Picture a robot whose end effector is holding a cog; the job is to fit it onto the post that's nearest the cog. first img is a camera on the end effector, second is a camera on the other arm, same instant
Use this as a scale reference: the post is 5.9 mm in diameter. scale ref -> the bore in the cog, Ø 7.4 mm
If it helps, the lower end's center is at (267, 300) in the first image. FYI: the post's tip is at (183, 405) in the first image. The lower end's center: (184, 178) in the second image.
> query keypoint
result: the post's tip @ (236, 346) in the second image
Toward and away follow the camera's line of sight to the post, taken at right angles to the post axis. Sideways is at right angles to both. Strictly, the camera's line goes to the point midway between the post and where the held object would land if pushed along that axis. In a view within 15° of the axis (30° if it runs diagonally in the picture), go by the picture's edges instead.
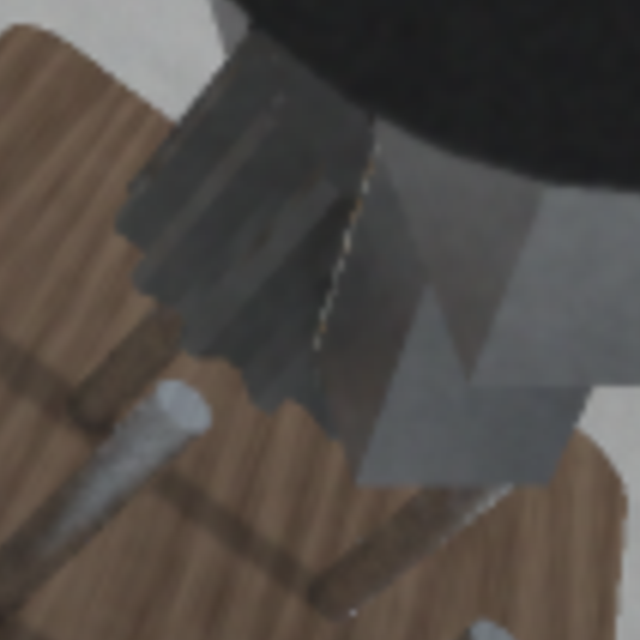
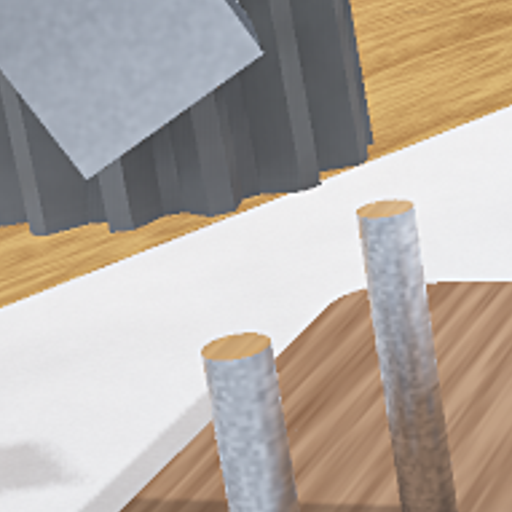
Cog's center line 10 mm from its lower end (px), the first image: (337, 221)

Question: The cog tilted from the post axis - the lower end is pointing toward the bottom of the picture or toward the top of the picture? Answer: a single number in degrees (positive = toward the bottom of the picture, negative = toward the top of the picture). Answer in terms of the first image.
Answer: +3

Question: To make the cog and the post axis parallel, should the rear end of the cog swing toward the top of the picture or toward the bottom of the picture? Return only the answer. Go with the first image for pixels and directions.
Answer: Down

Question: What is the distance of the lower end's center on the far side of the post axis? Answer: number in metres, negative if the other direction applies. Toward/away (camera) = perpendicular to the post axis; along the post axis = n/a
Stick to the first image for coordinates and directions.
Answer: -0.0011

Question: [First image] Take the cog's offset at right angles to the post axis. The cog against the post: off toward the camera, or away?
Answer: toward the camera
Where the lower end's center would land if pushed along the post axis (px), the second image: (215, 350)
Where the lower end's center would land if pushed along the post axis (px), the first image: (168, 399)

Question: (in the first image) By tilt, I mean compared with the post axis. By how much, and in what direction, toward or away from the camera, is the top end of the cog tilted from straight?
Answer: 2° away from the camera

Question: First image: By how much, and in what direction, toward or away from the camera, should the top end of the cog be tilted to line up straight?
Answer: 2° toward the camera
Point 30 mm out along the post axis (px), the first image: (398, 193)
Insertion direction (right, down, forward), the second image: [0.15, 0.96, 0.25]

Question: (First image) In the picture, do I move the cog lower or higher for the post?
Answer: Move it lower in the picture.

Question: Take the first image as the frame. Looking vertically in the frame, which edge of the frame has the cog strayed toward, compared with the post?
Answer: The top edge
